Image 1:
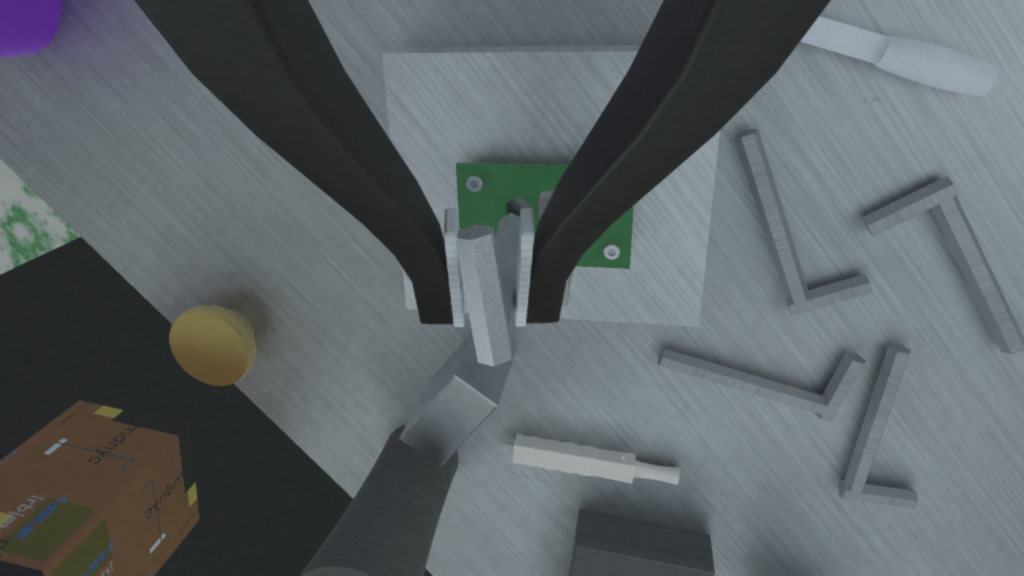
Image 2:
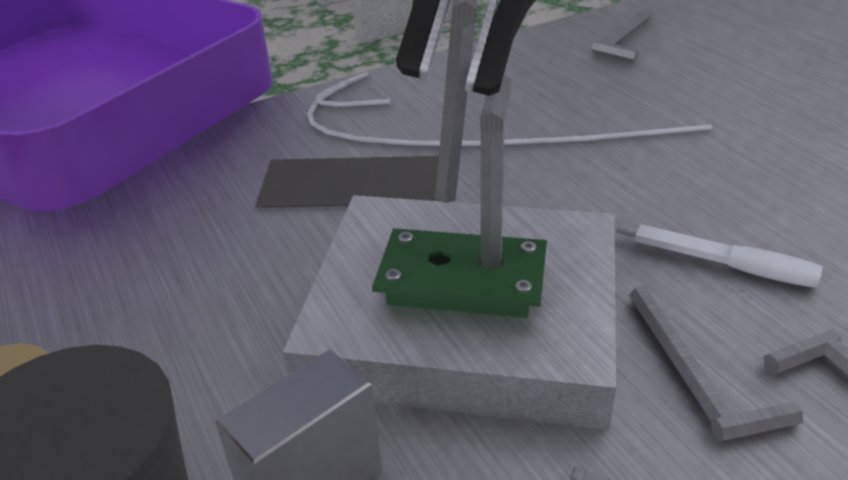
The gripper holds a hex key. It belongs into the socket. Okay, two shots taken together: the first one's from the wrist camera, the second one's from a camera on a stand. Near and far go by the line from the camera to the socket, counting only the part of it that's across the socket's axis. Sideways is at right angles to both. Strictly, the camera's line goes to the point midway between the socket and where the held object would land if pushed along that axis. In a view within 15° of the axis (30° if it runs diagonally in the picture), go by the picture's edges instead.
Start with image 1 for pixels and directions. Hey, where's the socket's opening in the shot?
[518, 210]
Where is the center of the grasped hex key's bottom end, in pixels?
[512, 225]
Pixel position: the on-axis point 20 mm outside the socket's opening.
[506, 234]
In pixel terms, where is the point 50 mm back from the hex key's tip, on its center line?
[496, 315]
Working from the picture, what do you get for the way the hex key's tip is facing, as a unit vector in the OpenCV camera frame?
[0.07, -0.42, 0.90]
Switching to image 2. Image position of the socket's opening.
[439, 257]
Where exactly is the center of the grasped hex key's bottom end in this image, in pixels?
[445, 197]
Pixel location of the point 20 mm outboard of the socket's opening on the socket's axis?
[437, 205]
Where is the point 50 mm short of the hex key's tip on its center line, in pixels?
[460, 42]
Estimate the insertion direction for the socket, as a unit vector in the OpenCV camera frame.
[0.04, 0.79, 0.61]
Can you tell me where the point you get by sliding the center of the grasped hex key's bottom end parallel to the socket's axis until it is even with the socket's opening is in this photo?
[447, 252]
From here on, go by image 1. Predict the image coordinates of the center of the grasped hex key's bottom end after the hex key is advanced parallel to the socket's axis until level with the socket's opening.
[524, 200]
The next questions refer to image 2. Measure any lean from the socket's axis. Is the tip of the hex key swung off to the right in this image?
No.
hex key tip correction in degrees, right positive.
6
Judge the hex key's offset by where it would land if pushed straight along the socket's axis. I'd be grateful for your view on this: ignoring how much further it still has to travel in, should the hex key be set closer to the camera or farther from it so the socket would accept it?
closer
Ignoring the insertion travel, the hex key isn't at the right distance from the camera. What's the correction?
Bring it closer to the camera.
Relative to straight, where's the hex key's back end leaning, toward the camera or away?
It's leaning toward the camera.
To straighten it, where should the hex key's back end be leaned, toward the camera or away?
It should be leaned away from the camera.
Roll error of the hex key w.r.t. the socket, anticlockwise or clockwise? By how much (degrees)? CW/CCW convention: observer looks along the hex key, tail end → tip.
Anticlockwise, 7 deg
